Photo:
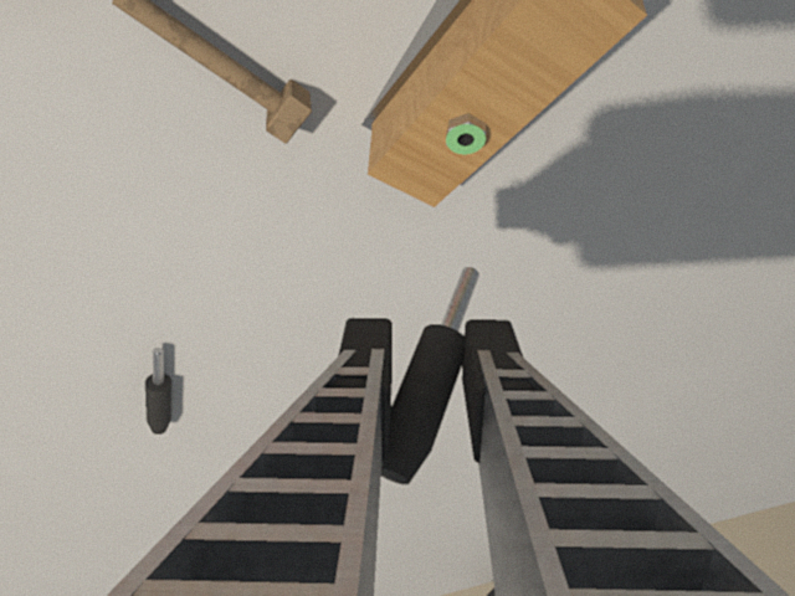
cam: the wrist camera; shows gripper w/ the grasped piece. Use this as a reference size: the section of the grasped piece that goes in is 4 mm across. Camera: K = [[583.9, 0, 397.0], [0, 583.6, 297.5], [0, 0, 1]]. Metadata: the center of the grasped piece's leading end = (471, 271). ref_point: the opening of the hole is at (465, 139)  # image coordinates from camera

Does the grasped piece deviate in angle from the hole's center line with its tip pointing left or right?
Right
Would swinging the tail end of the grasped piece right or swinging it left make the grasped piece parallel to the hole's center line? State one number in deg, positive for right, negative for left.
18
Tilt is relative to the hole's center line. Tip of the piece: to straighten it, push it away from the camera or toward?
Toward
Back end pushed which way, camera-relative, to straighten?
Away from the camera.
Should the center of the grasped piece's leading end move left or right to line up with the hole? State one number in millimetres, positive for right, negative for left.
-0.6
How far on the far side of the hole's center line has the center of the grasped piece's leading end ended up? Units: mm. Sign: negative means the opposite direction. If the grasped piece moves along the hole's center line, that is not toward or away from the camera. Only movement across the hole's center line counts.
1.4
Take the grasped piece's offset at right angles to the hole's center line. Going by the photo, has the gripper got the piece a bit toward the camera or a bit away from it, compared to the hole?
A bit away from the camera, 1.4 mm.
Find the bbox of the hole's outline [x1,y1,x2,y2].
[456, 132, 474, 146]
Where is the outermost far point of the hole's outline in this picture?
(465, 146)
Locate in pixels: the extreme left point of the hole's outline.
(456, 140)
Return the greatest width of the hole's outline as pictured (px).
18
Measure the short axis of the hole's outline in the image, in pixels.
13
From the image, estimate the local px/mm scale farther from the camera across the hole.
3.0
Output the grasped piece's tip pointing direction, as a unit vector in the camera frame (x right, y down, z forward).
[0.36, -0.78, 0.51]
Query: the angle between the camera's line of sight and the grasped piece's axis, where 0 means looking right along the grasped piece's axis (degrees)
54
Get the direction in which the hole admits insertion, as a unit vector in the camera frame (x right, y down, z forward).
[0.04, -0.84, 0.54]
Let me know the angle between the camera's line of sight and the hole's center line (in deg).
42
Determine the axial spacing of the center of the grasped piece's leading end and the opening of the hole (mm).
39.7
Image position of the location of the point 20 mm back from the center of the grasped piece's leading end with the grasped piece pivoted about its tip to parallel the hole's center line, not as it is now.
(474, 352)
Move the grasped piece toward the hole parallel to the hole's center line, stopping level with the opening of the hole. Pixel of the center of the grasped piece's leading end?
(468, 143)
